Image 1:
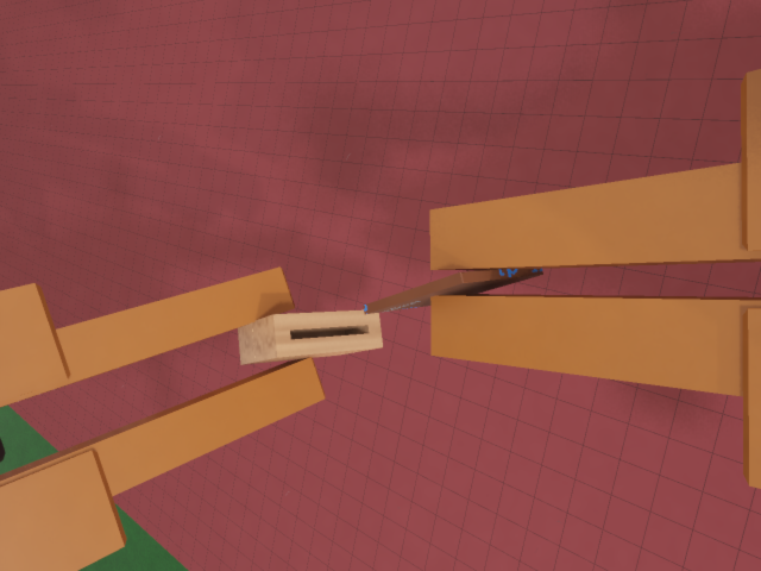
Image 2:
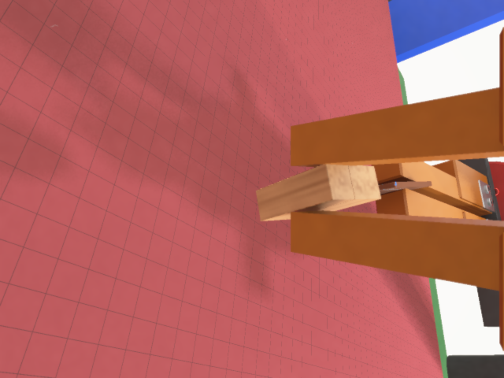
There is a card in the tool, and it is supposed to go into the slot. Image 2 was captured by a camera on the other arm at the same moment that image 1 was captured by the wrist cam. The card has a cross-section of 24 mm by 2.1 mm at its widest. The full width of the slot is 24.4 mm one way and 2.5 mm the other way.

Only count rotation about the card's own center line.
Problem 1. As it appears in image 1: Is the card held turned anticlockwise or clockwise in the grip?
anticlockwise

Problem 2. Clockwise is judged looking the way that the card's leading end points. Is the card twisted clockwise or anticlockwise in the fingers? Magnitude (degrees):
4° anticlockwise

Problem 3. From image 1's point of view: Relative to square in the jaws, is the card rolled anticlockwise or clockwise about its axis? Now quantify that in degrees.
4° anticlockwise

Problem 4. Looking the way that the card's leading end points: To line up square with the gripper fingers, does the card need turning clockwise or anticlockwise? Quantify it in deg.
4° clockwise
